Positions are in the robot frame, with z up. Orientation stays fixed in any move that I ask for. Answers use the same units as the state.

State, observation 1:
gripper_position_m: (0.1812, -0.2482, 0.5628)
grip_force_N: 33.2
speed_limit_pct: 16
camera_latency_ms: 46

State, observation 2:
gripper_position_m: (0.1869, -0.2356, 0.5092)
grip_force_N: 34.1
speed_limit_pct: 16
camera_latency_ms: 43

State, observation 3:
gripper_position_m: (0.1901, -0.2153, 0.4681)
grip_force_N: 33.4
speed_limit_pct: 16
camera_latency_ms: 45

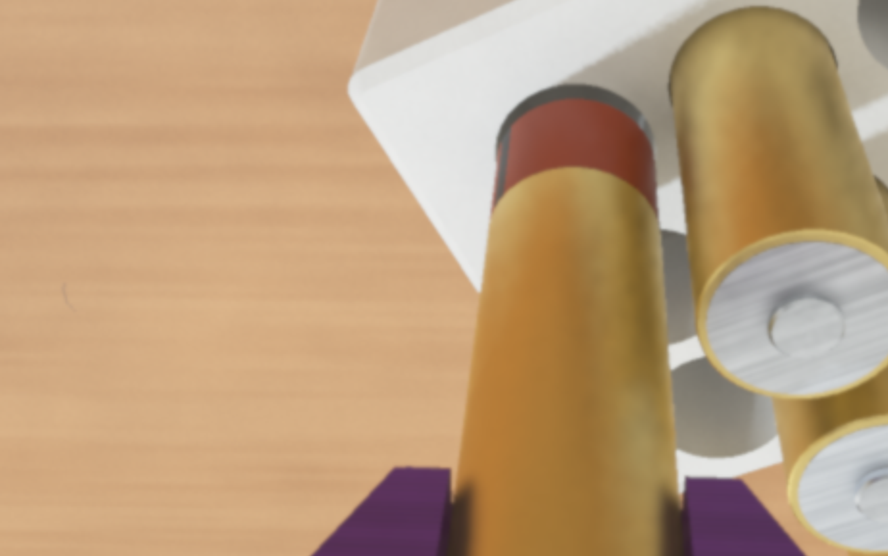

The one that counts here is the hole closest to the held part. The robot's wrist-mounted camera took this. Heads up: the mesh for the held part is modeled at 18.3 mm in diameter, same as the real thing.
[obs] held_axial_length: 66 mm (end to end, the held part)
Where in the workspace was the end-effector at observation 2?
(0.1869, -0.2356, 0.5092)
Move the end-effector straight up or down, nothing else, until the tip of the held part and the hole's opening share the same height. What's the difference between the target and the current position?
(0.0000, 0.0000, -0.0027)
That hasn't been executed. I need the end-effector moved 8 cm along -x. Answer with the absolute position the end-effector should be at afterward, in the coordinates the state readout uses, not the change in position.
(0.1101, -0.2153, 0.4681)
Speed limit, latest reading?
16%
